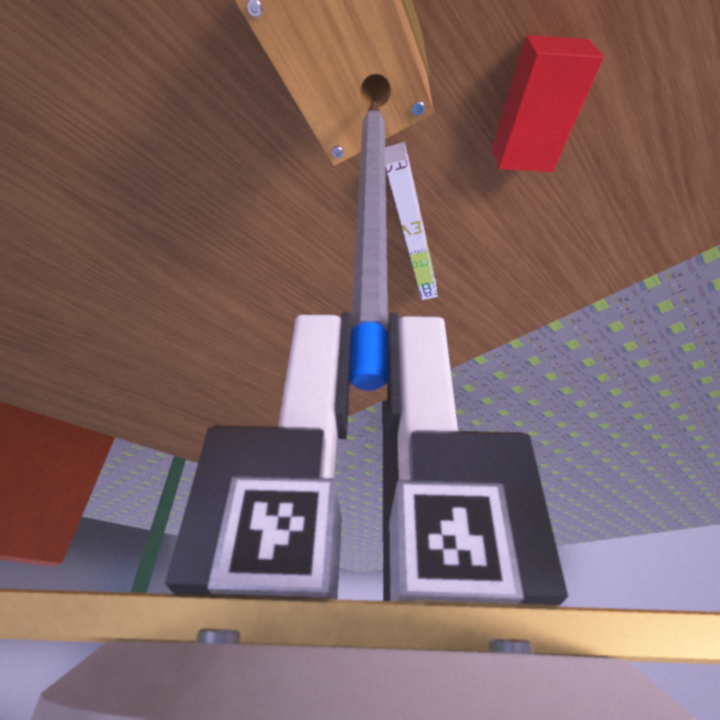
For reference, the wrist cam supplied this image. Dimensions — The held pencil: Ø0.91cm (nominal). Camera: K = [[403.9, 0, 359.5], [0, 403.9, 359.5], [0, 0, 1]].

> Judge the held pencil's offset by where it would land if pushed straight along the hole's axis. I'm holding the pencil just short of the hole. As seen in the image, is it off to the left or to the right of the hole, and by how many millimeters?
To the left, 0.7 mm

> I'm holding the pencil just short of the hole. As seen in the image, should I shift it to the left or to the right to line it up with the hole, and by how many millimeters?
To the right, 0.7 mm

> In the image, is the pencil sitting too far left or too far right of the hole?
Left

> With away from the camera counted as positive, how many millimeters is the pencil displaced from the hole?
2.1 mm
